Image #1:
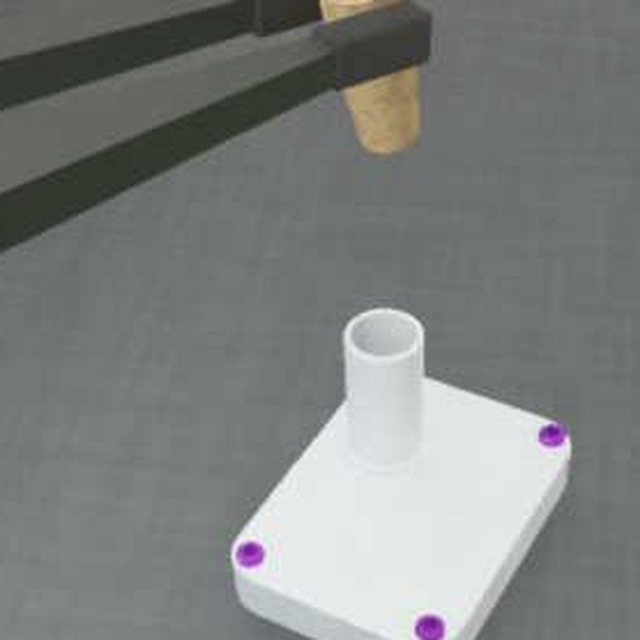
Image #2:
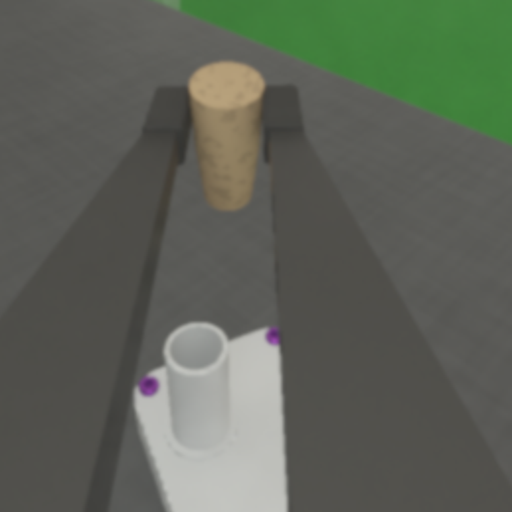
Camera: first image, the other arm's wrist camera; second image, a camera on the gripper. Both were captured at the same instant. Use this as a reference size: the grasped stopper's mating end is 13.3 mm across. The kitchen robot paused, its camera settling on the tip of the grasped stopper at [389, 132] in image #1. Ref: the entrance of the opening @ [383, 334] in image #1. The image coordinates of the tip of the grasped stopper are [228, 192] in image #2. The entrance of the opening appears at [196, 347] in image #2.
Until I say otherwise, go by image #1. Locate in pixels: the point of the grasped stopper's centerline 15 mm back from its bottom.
[375, 58]

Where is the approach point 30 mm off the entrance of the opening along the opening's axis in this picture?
[381, 213]

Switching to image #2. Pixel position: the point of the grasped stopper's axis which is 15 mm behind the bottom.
[227, 142]

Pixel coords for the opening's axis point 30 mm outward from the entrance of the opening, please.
[191, 260]

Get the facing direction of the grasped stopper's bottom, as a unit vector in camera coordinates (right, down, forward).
[-0.03, 0.78, 0.63]

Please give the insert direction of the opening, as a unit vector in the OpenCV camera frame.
[-0.01, 0.88, 0.47]

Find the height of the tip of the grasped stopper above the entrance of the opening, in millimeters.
54.1

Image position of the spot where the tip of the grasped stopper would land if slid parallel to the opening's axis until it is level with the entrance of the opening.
[232, 363]

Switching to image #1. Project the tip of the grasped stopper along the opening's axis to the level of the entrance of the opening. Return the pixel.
[391, 368]

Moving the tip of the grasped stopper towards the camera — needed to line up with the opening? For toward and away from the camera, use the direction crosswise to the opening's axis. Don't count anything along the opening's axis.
no

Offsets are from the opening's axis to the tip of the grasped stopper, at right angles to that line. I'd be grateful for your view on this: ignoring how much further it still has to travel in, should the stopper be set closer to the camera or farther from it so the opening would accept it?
farther

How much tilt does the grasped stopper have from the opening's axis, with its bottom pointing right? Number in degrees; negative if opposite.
8

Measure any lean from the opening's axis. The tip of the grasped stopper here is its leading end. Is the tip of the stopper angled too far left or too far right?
Too far right

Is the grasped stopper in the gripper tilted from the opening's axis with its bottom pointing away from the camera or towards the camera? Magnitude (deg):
7 degrees away

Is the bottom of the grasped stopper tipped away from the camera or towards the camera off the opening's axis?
away

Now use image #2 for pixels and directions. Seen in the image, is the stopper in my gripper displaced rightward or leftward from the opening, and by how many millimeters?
Rightward, 9.1 mm

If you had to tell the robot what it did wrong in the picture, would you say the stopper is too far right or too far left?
I'd say it's too far right.
